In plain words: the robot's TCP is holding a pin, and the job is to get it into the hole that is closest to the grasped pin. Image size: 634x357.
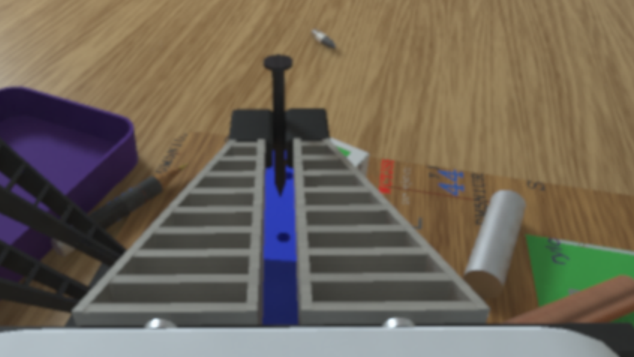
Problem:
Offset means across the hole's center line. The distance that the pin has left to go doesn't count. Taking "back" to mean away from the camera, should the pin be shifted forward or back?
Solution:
back

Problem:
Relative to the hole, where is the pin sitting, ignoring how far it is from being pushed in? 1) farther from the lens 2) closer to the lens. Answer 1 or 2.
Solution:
2

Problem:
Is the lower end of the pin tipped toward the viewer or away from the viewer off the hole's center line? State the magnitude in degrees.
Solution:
3 deg toward

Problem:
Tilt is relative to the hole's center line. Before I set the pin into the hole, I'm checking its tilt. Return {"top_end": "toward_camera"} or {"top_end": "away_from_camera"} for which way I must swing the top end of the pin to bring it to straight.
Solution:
{"top_end": "toward_camera"}
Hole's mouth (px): (283,237)
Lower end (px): (280,196)
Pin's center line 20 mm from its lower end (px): (279,135)
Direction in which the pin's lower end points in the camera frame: [0.02, 0.82, 0.57]
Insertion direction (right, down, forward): [-0.02, 0.80, 0.61]
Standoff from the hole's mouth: 18 mm
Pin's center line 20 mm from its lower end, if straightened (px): (282,137)
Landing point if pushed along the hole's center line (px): (278,241)
